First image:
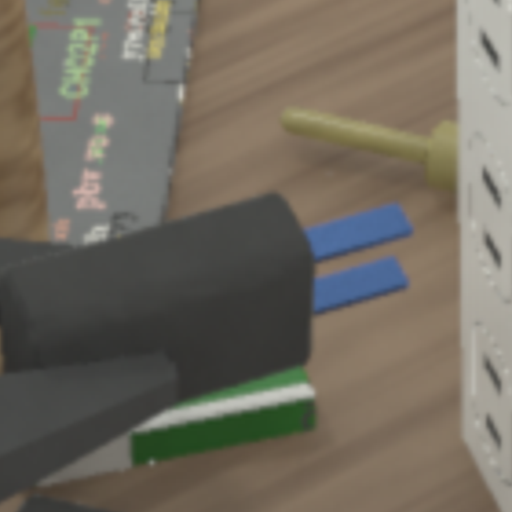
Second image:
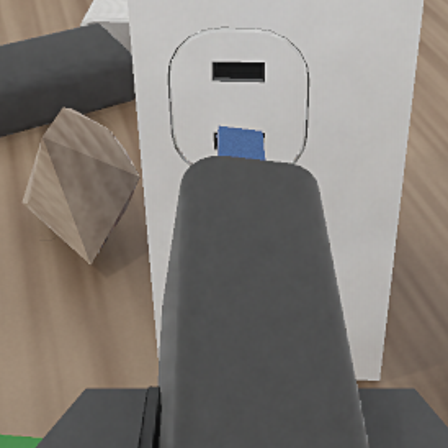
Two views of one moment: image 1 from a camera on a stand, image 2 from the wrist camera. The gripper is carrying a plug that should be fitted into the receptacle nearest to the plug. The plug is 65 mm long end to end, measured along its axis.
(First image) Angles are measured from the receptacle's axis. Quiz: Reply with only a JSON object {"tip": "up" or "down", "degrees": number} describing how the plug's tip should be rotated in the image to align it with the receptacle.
{"tip": "down", "degrees": 3.6}
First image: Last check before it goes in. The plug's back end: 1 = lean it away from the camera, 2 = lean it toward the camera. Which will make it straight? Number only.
1
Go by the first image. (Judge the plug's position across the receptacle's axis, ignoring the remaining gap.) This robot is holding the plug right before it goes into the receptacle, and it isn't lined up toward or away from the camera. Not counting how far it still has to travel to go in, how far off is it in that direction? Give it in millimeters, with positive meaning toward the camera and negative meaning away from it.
-1.1 mm
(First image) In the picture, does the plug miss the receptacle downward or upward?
It misses downward in the picture.
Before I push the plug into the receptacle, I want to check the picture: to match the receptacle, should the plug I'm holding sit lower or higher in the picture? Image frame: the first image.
higher
